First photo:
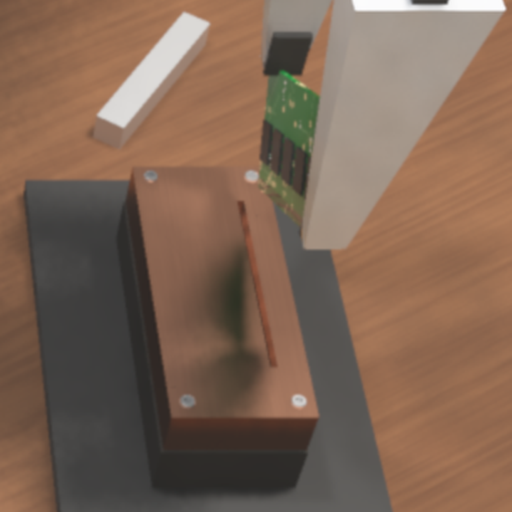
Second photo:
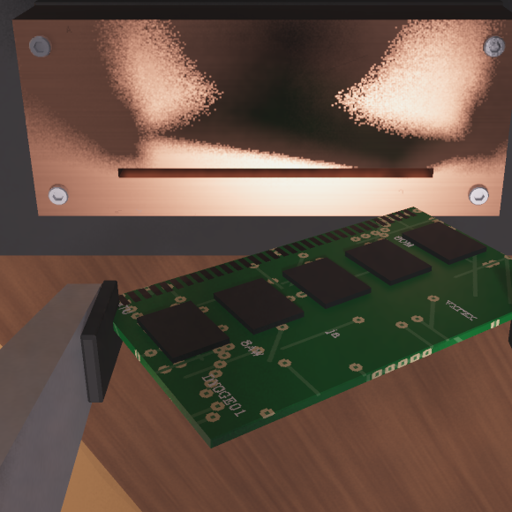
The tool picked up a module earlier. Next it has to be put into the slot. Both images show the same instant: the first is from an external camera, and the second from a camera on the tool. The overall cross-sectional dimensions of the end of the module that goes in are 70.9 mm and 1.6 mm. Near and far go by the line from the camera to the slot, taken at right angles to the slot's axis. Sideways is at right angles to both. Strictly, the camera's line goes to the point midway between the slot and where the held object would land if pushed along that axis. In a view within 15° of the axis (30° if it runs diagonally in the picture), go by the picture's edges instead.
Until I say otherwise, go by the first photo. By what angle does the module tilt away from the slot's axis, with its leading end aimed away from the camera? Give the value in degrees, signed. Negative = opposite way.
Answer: -32
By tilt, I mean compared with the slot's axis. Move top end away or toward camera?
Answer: toward
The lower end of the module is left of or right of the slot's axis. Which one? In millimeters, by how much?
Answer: 3 mm right
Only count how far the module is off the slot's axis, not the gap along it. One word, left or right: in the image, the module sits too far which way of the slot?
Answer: right
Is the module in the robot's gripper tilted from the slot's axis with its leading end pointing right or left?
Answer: right
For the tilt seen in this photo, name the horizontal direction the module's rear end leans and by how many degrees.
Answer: Left, 11°
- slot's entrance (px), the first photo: (256, 281)
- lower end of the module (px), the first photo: (287, 213)
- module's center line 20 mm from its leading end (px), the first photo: (293, 150)
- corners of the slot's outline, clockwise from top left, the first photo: (237, 202), (244, 202), (277, 365), (270, 365)
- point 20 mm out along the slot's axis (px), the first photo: (269, 239)
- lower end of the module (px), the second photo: (272, 251)
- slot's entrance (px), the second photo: (275, 173)
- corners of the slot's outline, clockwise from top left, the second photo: (121, 168), (430, 168), (429, 177), (121, 177)
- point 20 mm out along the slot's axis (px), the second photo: (274, 209)
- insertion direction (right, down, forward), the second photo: [0.00, -0.40, 0.92]
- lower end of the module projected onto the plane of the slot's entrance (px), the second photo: (274, 186)
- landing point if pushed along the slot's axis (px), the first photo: (267, 281)
